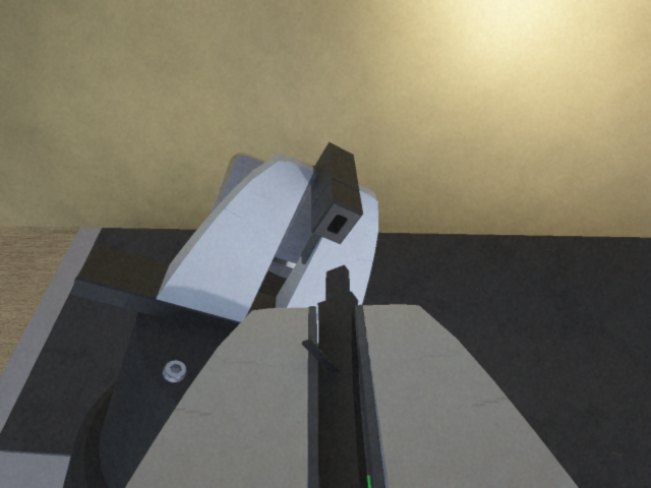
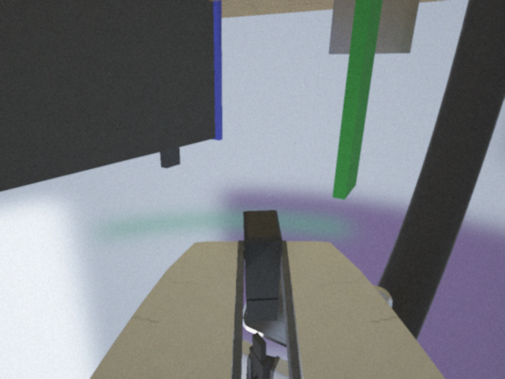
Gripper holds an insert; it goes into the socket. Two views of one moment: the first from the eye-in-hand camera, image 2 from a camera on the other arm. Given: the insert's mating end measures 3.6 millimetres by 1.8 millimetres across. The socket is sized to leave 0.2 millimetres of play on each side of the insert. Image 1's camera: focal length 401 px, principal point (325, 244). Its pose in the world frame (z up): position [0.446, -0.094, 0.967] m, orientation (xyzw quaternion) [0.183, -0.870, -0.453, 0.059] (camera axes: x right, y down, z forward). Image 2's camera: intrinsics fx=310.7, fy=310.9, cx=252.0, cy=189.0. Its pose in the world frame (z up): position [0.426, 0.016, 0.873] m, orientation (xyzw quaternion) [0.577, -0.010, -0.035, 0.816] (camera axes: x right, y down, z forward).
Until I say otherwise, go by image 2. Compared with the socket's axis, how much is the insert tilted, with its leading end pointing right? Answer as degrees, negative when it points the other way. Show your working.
Leading end at (258, 338)
10 mm back along its center line: (259, 361)
If it were straight, that would be at (258, 360)
The difference has a component of 1.1 px right
At about 3.91 px/mm, that's 1.1 / 3.91 = 0.3 mm
Its back end leans asin(0.3 / 10) = 2° that way, so its leading end points left
Answer: -2
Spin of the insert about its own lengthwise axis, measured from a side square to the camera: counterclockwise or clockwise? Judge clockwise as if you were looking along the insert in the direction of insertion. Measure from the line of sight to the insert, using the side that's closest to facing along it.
Clockwise
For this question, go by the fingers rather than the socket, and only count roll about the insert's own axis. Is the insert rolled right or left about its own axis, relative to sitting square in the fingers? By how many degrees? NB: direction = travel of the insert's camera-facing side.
Left, 28°
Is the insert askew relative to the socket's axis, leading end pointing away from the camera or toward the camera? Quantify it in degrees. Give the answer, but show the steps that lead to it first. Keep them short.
Leading end at (258, 338)
10 mm back along its center line: (259, 361)
If it were straight, that would be at (258, 360)
The difference has a component of 1.4 px toward the camera
At about 4.0 px/mm, that's 1.4 / 4.0 = 0.4 mm
Its back end leans asin(0.4 / 10) = 2° that way, so its leading end points away from the camera
Answer: Away, 2°
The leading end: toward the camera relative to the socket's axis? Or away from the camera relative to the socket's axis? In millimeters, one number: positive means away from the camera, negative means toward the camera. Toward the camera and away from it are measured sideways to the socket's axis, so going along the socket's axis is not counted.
-1.5
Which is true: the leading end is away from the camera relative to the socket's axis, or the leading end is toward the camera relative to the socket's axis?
Toward
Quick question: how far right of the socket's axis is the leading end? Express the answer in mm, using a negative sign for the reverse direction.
-0.3
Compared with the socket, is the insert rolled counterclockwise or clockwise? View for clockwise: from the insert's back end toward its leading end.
Clockwise
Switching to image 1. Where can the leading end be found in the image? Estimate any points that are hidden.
(337, 271)
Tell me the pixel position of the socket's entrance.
(336, 224)
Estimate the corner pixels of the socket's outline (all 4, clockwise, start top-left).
(337, 214), (347, 219), (336, 234), (326, 230)
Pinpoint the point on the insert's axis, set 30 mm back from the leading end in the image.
(339, 465)
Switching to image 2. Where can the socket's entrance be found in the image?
(260, 305)
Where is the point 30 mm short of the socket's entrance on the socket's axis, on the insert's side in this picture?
(259, 371)
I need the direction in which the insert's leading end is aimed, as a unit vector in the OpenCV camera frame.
[-0.03, -0.84, -0.54]
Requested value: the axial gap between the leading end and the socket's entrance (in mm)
10.9 mm
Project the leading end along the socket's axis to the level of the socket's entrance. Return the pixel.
(259, 311)
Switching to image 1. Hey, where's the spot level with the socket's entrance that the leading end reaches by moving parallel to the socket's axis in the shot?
(334, 230)
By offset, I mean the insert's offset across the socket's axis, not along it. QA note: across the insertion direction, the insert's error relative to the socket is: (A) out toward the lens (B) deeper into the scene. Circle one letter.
B
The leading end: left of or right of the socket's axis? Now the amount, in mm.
Left, 0.5 mm
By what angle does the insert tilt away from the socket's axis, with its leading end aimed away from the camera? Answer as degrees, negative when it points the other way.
-1
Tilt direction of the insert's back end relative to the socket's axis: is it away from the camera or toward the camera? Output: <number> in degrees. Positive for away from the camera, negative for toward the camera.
1
